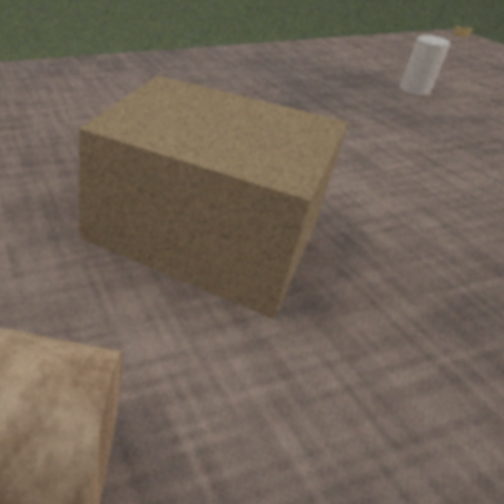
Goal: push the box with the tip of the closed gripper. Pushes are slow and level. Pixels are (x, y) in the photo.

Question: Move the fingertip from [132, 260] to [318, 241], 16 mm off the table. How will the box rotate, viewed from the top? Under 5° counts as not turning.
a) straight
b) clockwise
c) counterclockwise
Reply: c

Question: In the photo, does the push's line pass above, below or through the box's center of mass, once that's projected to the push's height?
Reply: Below it

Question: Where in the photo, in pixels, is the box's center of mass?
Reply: [208, 182]

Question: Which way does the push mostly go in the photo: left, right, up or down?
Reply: right
